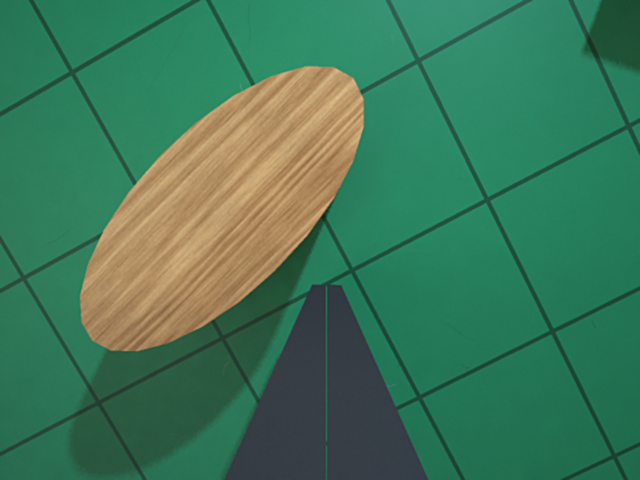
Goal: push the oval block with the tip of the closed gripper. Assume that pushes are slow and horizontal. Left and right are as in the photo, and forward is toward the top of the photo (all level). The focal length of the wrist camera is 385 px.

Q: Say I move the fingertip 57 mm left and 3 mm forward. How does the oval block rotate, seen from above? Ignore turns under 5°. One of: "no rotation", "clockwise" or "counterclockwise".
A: clockwise

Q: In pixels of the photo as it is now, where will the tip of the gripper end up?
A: [159, 294]

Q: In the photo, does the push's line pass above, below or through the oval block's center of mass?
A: Below it
